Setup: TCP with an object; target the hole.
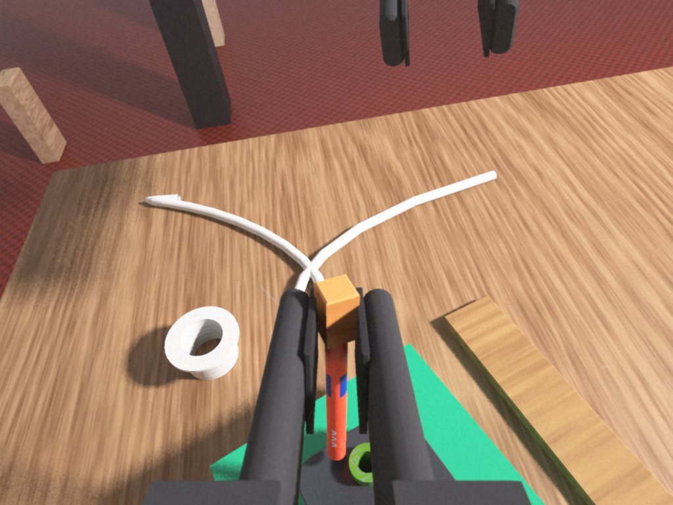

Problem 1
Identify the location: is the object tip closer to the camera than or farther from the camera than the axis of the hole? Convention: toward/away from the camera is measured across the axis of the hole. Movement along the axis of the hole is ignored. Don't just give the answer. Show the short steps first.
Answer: Lower end at [336, 452], hole at [367, 462]
Gap along the axis ≈ 0.7 mm
Pushed straight in, it lands at [336, 453]
Its miss has a component of 15.9 px farther from the camera
Scale that way ≈ 3.05 px/mm
Offset = 15.9 / 3.05 = 5.2 mm
Final answer: Farther
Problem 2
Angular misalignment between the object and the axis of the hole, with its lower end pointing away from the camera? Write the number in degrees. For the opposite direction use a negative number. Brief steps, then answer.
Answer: If it were straight, the object would be seen about 19° from end-on
It's seen about 29° from end-on
Its upper end leans 29 - 19 = 10° farther from the camera, so its lower end points closer to the camera
Final answer: -10
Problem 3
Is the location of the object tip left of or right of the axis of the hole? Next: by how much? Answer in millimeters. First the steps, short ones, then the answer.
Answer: Lower end at [336, 452], hole at [367, 462]
Gap along the axis ≈ 0.7 mm
Pushed straight in, it lands at [336, 453]
Its miss has a component of 28.6 px left
Scale that way ≈ 2.95 px/mm
Offset = 28.6 / 2.95 = 9.7 mm
Final answer: Left, 9.7 mm
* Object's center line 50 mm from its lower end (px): [336, 357]
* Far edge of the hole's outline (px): [365, 451]
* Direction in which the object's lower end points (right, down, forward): [0.00, 0.79, 0.61]
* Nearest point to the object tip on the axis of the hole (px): [367, 461]
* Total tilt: 12 degrees
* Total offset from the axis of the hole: 11.0 mm
